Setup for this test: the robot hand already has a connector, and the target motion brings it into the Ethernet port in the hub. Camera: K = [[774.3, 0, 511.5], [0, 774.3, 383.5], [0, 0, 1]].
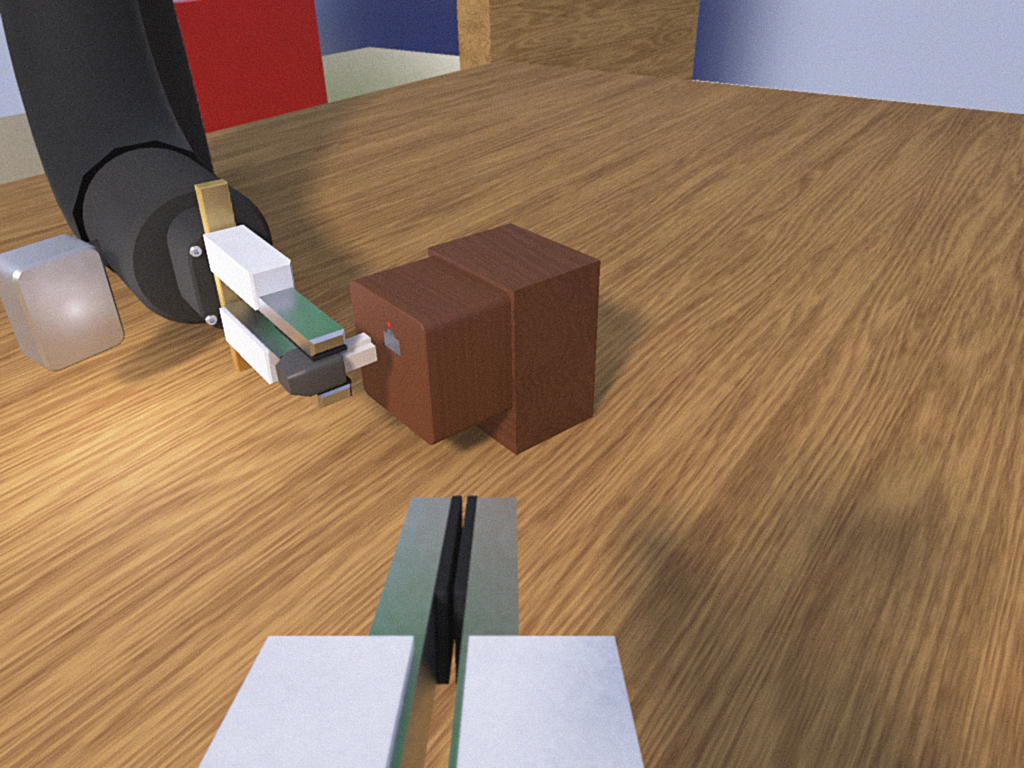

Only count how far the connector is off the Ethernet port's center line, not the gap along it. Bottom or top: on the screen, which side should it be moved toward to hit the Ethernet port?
bottom
